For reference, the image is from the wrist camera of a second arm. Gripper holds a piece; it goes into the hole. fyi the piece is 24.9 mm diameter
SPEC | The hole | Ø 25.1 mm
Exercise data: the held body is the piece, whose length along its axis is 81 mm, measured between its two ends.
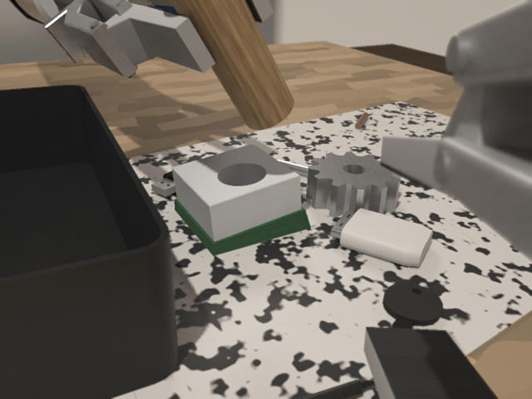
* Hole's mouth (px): x=242, y=174
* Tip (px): x=269, y=110
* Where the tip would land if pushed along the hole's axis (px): x=273, y=177
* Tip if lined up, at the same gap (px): x=235, y=109
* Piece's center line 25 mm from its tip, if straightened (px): x=265, y=56

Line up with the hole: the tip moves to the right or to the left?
Left

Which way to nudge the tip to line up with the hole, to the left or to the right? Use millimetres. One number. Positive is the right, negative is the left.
-15.7

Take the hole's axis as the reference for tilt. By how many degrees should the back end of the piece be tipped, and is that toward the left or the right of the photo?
21°, toward the right.

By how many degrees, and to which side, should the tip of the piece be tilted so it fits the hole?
21° to the left

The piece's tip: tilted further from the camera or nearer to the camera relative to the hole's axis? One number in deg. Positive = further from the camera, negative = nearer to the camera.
16

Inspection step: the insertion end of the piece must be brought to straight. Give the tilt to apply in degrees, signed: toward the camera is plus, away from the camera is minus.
16°

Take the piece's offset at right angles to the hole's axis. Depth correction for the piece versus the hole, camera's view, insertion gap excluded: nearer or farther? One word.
farther

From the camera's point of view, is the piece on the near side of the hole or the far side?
The near side.
